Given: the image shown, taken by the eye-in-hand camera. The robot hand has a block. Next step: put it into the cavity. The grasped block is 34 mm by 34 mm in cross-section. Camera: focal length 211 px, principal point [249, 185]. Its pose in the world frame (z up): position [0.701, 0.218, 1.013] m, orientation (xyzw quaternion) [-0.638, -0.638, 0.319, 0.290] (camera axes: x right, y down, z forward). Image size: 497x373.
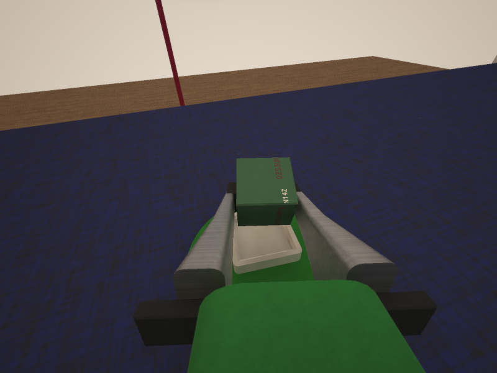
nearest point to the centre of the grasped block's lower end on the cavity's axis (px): [260, 203]
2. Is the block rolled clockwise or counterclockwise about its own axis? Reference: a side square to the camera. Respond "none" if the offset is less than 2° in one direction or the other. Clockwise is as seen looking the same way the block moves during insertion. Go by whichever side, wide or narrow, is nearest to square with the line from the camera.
counterclockwise
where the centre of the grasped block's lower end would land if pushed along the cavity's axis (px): [262, 231]
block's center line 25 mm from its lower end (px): [264, 182]
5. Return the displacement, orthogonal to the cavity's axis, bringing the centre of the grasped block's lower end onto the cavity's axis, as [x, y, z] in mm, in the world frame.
[0.2, -1.4, 0.0]
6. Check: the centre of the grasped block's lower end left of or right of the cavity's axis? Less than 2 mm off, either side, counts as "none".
none
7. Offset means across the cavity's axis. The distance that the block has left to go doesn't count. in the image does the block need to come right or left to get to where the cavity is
left
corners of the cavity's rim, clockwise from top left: [232, 217], [276, 209], [293, 247], [240, 258]
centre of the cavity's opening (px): [260, 231]
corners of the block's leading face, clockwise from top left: [239, 184], [282, 183], [288, 224], [239, 225]
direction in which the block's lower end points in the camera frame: [-0.01, 0.56, 0.83]
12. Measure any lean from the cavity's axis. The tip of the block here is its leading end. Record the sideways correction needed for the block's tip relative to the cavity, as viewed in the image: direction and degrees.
Right, 3.2°
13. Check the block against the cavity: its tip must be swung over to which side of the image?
Right
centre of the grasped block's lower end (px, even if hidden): [262, 203]
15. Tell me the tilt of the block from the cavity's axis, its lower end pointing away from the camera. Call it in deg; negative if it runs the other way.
+17.0
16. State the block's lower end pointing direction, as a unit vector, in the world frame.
[-0.29, -0.05, -0.95]
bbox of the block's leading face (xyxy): [239, 183, 288, 225]
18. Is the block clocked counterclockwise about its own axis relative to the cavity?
no
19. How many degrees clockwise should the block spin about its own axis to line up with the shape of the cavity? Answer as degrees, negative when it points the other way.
-10.4
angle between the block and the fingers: 60.6°
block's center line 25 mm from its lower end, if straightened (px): [262, 174]
